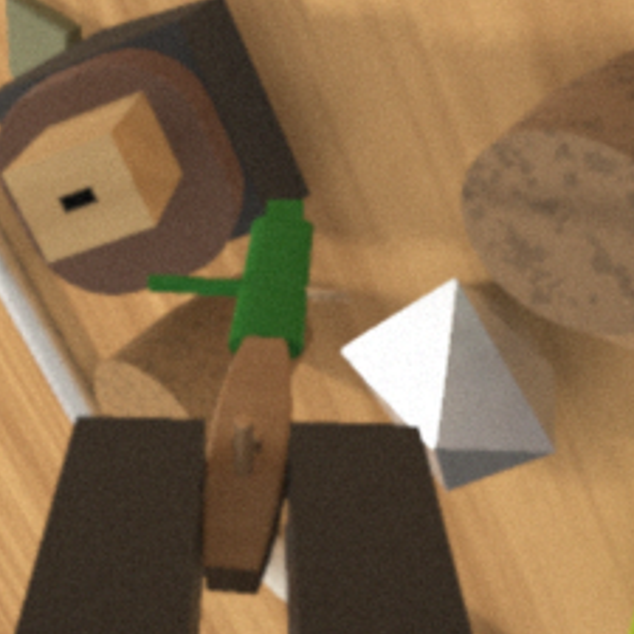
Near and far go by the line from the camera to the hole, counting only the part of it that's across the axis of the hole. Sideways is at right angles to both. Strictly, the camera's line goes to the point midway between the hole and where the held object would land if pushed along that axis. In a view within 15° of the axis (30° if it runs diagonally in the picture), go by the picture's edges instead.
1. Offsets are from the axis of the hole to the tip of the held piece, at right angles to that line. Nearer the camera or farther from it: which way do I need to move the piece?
Farther from it.
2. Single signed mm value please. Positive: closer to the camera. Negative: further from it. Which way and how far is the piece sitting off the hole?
17.4
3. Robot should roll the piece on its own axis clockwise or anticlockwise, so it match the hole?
anticlockwise
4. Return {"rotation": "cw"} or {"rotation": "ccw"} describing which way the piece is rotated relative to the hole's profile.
{"rotation": "cw"}
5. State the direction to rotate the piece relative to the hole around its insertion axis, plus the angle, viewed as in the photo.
counterclockwise, 23°
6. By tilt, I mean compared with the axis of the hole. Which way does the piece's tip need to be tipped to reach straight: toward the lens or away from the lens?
Away from the lens, by 3°.
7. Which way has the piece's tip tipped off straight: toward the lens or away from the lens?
Toward the lens, by 3°.
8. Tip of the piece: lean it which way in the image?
Right
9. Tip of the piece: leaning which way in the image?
Left
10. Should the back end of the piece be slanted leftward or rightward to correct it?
It should be slanted leftward.
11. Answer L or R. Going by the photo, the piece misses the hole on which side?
R
